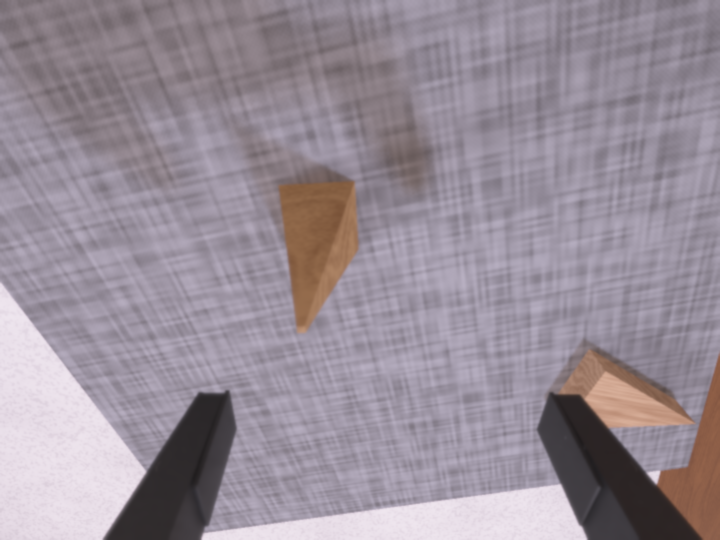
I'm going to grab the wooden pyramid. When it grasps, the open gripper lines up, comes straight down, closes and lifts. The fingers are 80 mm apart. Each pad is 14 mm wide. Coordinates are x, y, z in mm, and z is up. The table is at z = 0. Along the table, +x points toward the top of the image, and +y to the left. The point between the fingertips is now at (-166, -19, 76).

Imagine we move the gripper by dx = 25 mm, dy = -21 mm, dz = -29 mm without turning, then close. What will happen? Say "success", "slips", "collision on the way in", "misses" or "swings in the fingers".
collision on the way in

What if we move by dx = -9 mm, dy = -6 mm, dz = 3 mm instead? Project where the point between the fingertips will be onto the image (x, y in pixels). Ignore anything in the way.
(411, 442)

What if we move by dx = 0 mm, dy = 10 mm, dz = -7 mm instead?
(350, 389)

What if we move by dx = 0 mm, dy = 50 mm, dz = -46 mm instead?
(237, 307)

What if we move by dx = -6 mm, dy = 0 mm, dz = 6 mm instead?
(391, 444)

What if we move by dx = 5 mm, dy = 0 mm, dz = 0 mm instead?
(389, 397)

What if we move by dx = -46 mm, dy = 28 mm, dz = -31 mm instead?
(304, 430)

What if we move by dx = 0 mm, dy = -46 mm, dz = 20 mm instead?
(603, 478)

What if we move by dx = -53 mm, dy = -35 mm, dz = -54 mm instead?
(455, 395)
